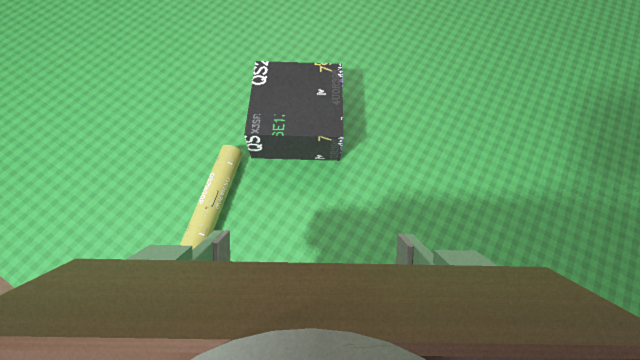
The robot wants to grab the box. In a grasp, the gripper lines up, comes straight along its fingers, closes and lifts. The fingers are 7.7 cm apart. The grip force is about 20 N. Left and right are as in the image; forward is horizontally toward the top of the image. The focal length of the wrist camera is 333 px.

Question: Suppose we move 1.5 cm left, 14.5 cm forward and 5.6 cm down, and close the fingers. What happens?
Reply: It's held firmly, and lifts cleanly.
